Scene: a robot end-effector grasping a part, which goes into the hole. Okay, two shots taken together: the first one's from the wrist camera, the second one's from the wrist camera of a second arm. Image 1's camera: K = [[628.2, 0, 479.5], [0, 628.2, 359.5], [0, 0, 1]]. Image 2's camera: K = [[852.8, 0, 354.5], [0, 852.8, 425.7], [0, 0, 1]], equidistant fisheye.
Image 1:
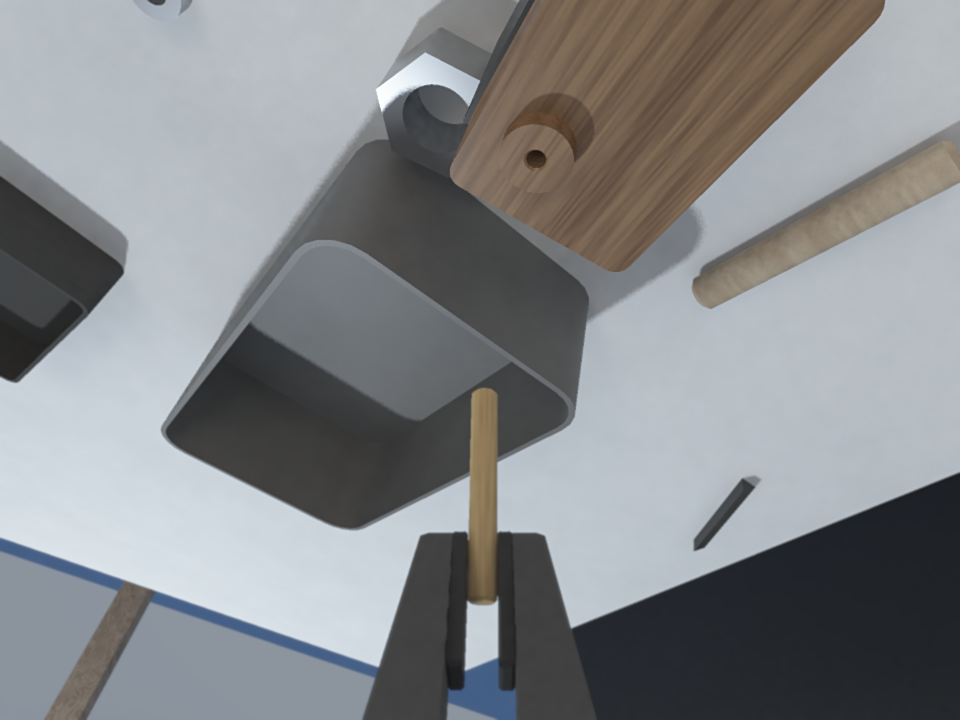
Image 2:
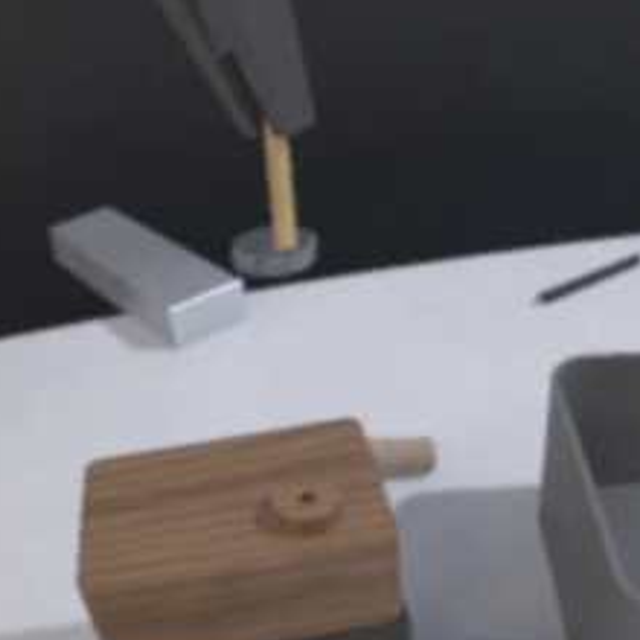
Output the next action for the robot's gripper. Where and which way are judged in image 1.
Swing the part's rear end 12° left and 6° towards the camera, pivoting on its tip. Move the part 1.5 mm left and 2.8 mm towards the camera. Then push it straight in.
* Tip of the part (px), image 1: [484, 393]
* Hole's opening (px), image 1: [535, 160]
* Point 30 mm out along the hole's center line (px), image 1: [514, 243]
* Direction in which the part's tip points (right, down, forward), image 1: [0.01, -0.83, 0.55]
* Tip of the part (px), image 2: [286, 248]
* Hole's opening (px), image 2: [306, 496]
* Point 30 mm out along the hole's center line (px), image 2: [294, 395]
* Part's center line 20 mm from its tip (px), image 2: [277, 152]
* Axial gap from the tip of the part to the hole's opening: 64.9 mm
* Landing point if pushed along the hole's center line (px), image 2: [313, 488]
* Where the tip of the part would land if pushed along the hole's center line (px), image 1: [539, 172]
